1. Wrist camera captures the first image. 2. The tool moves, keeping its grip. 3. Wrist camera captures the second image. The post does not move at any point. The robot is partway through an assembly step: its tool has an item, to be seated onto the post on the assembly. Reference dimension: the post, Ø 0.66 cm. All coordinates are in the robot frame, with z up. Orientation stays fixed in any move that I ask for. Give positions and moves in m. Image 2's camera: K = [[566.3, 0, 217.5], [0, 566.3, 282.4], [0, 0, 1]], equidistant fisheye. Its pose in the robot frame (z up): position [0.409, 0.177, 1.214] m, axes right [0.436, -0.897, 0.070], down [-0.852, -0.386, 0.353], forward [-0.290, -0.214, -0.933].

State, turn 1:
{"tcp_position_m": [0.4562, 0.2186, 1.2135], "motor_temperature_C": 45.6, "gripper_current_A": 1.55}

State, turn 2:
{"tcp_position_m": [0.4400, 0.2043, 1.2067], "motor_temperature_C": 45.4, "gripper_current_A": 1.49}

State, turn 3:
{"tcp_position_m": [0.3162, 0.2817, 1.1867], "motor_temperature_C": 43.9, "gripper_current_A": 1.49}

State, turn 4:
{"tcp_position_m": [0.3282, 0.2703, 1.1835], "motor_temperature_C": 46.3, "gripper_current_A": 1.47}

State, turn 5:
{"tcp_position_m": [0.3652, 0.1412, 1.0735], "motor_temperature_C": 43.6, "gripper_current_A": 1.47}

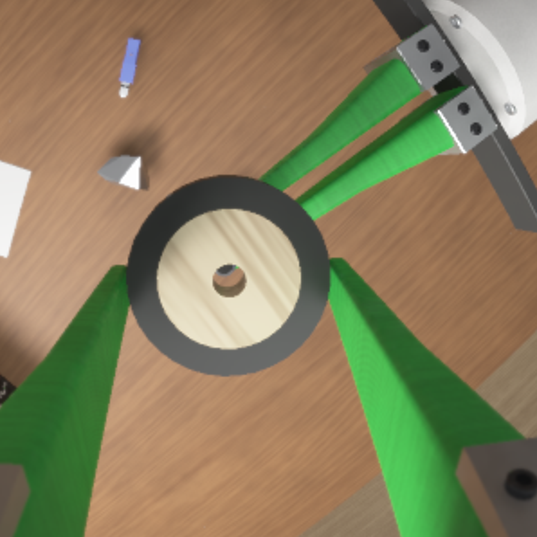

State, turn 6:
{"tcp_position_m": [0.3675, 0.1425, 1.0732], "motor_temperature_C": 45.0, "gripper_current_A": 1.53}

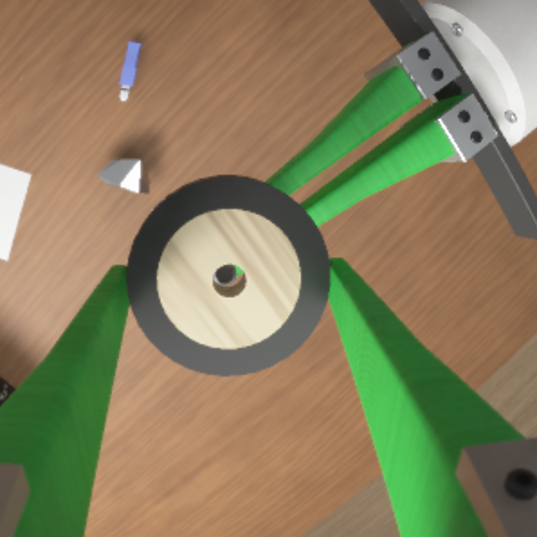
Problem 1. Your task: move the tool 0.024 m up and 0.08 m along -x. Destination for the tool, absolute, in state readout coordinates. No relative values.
[0.2875, 0.1425, 1.0972]

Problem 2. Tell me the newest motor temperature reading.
45.0 C

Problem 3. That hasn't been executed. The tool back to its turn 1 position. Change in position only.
[0.0887, 0.0761, 0.1403]
